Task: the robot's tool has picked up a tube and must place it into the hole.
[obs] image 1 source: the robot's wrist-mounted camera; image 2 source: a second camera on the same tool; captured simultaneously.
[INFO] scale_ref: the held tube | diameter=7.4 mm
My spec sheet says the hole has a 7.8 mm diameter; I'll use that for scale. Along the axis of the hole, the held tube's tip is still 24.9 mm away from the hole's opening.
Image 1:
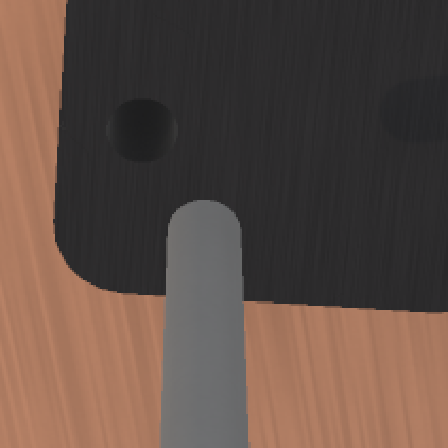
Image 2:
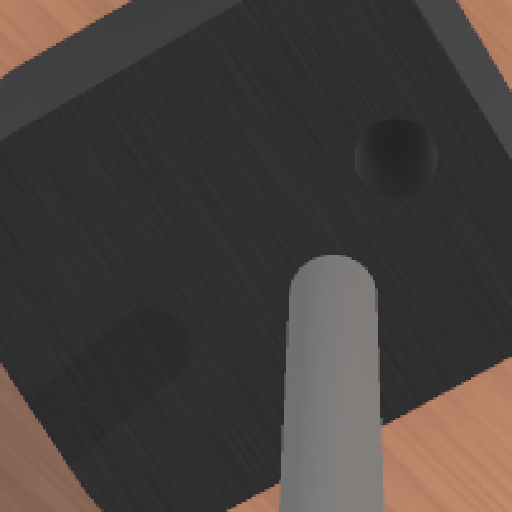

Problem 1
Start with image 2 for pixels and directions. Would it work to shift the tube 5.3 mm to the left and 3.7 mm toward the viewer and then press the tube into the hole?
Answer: Not yet. That move goes the wrong way. Shift the tube 5.3 mm to the right and 3.7 mm toward the viewer. Then slide it straight in.
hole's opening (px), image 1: (142, 130)
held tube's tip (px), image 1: (204, 233)
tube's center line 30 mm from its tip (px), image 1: (204, 384)
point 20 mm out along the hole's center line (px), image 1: (140, 210)
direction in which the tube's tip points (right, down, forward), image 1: [0.02, -0.32, 0.95]
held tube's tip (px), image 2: (332, 295)
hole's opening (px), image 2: (396, 158)
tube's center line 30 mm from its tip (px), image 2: (331, 453)
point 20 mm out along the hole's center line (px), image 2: (396, 235)
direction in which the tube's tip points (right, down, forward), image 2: [0.02, -0.22, 0.98]
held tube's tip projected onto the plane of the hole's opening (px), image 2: (338, 194)
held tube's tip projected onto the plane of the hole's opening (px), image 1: (200, 131)
